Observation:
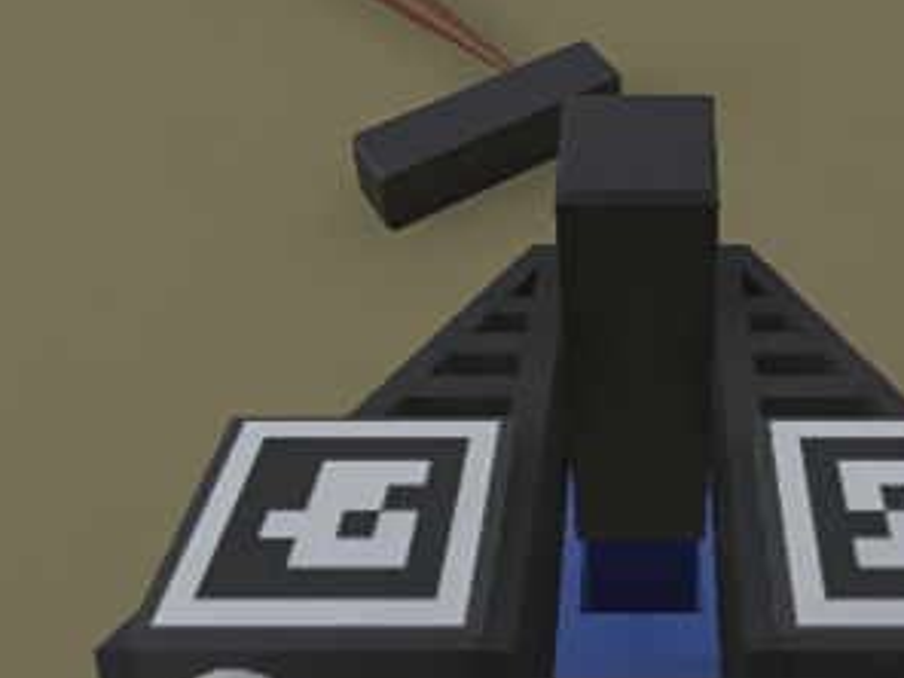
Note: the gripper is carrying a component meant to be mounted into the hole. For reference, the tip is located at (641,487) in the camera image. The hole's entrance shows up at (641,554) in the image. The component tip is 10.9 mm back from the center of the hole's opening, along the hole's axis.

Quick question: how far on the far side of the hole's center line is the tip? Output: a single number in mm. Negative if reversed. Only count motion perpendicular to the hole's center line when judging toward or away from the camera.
0
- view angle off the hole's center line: 30 degrees
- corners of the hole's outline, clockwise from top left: (584,499), (700,499), (703,613), (578,613)
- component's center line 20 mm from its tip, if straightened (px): (639,342)
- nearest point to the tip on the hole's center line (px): (641,487)
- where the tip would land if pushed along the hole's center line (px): (641,554)
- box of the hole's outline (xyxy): [578, 499, 703, 613]
